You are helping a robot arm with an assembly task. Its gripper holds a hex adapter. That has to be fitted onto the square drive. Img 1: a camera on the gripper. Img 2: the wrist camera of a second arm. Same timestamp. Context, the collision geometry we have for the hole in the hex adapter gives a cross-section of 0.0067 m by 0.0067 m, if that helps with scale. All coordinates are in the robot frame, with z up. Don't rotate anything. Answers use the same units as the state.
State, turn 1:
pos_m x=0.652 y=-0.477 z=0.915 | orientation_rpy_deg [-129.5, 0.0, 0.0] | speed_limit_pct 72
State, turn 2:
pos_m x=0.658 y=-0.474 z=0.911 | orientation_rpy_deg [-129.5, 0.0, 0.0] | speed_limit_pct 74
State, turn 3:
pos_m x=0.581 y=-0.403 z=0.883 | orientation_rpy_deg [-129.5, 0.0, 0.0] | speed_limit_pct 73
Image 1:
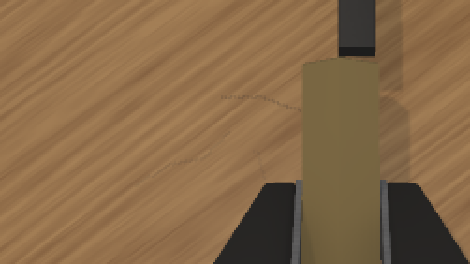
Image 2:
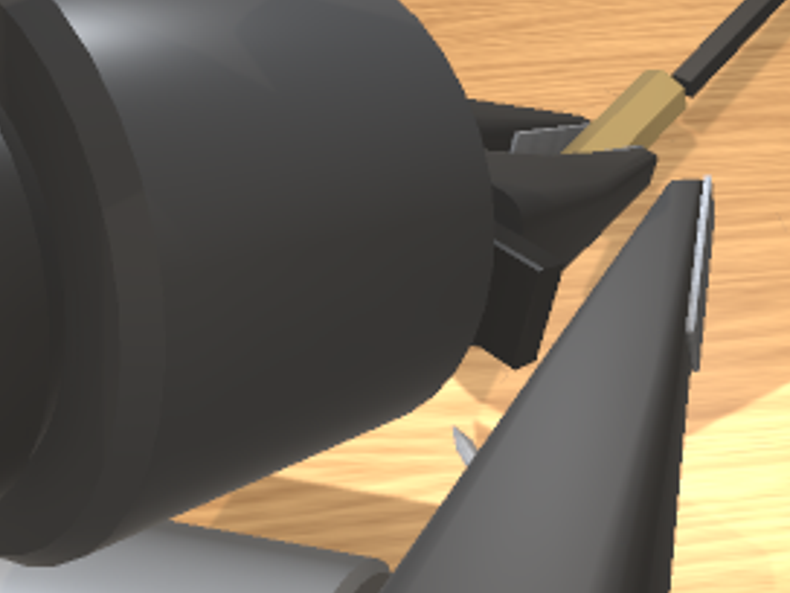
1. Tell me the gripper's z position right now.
0.883 m
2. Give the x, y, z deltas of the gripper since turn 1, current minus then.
x=-0.071 y=0.074 z=-0.032
